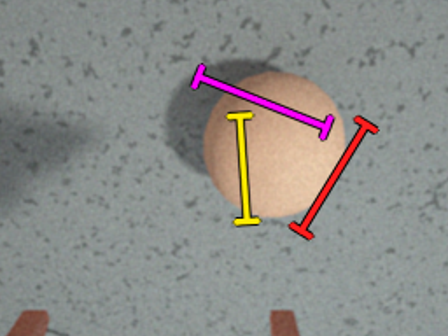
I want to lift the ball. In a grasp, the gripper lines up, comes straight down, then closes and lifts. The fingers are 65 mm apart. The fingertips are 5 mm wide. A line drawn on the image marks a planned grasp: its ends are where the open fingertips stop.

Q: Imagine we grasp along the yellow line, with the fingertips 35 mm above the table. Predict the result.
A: A finger hits the ball on the way in.
